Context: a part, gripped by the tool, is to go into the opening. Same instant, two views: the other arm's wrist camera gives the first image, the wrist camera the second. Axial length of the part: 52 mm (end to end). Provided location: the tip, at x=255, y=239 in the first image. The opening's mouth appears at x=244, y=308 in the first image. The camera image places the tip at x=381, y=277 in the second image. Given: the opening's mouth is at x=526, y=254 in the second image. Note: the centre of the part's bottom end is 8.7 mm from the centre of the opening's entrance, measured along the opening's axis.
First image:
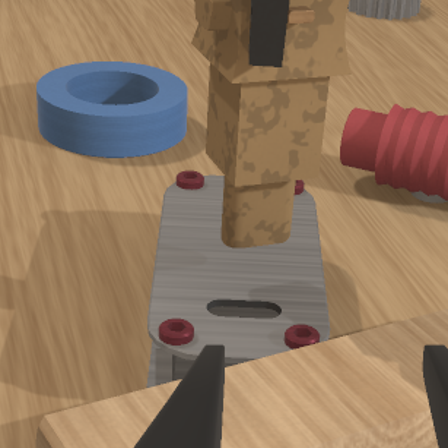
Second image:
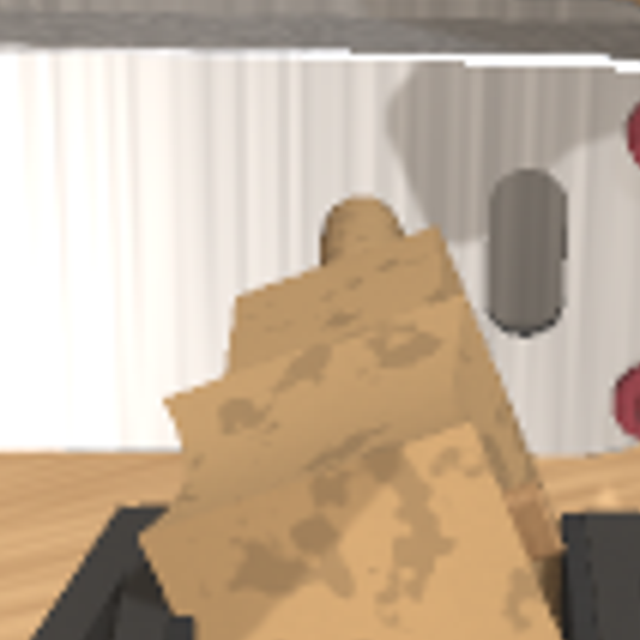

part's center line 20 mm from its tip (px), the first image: x=263, y=138
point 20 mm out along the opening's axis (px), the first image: x=250, y=210
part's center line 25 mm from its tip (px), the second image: x=378, y=427
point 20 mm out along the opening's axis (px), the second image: x=538, y=366
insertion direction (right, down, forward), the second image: [-0.04, -0.44, 0.90]
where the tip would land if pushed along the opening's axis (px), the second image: x=381, y=231
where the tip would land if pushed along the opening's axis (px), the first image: x=252, y=279

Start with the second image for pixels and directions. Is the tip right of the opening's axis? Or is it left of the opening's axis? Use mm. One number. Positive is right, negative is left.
-10.9

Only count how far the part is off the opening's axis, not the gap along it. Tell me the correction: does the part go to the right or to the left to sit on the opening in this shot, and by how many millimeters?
To the right, 10.9 millimeters

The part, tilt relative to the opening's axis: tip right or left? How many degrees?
0.2 degrees right

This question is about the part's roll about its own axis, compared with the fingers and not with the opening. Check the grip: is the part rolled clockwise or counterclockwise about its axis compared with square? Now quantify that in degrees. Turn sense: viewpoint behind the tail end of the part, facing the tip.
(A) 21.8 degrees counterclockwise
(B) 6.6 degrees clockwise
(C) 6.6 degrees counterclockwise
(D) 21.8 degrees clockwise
A

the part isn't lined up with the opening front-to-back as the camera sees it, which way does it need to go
back, away from the camera

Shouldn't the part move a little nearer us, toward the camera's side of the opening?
No

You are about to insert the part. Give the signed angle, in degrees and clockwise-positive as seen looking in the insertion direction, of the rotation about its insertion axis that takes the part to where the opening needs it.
+21.8°

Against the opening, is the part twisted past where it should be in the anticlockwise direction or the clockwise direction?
anticlockwise
